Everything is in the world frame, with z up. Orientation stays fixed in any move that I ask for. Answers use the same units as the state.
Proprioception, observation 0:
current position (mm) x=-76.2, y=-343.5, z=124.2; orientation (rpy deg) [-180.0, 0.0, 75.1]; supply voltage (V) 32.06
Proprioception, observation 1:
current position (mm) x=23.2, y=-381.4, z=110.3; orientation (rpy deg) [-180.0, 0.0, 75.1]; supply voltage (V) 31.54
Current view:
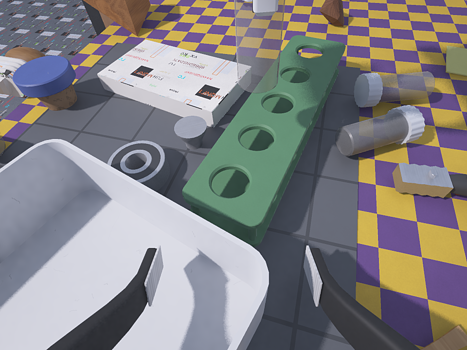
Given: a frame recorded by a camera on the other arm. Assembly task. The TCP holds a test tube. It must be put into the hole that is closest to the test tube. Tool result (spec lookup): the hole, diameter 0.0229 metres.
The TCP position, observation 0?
x=-76.2, y=-343.5, z=124.2

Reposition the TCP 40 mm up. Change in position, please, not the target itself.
x=0.0, y=0.0, z=40.0
